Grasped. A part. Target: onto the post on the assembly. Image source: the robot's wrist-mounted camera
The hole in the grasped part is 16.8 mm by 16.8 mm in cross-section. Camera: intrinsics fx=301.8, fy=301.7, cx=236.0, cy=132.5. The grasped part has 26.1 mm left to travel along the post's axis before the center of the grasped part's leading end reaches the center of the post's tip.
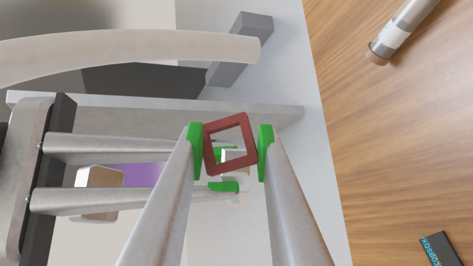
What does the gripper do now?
Swing the part's rear end 12.6° to the right and 4.6° toward the top of the picture, pivoting on its leading end. Roll it 14.1° clockwise, as seen from its rear end. Move the part 2.7 mm to the right and 1.3 mm toward the bottom of the picture. Then slide it straight on.
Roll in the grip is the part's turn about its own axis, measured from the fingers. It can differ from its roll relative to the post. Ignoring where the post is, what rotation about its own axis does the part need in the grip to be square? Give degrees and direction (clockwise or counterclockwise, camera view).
15.2° clockwise
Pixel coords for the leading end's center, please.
(229, 145)
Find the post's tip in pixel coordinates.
(235, 161)
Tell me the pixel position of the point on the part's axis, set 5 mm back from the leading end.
(226, 143)
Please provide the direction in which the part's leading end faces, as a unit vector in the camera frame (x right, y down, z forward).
[0.23, 0.26, 0.94]
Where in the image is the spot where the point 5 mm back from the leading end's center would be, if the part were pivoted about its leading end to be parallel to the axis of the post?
(228, 142)
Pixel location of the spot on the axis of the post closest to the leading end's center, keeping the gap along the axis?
(234, 147)
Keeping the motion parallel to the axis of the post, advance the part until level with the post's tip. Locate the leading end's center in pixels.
(230, 159)
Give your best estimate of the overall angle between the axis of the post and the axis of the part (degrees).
13.4
